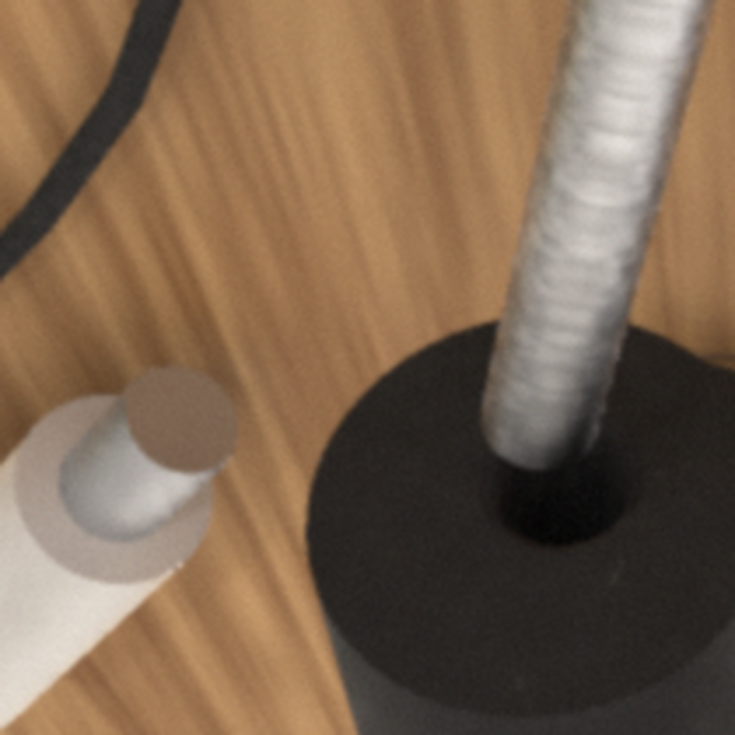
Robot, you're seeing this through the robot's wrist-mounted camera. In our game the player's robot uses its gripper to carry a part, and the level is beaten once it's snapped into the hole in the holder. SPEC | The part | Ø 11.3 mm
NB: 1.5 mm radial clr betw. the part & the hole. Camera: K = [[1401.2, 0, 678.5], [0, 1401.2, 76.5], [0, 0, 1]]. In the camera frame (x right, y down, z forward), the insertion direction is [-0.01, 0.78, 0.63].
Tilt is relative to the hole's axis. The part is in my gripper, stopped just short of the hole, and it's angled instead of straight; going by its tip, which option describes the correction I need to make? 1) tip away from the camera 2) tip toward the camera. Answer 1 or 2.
1

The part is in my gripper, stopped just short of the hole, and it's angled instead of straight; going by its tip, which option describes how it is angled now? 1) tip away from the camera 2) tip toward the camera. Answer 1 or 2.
2

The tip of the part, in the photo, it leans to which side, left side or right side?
left

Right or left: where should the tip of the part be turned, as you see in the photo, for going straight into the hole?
right

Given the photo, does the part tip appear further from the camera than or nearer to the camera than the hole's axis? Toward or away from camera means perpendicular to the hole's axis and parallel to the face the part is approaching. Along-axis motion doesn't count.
further
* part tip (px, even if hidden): (537,427)
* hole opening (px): (562,476)
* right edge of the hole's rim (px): (633,468)
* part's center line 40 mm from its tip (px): (618,97)
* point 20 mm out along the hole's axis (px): (552,345)
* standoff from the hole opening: 7.0 mm
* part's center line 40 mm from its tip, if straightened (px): (508,114)
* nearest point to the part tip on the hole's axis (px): (559,433)
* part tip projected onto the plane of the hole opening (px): (541,470)
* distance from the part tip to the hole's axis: 2.2 mm
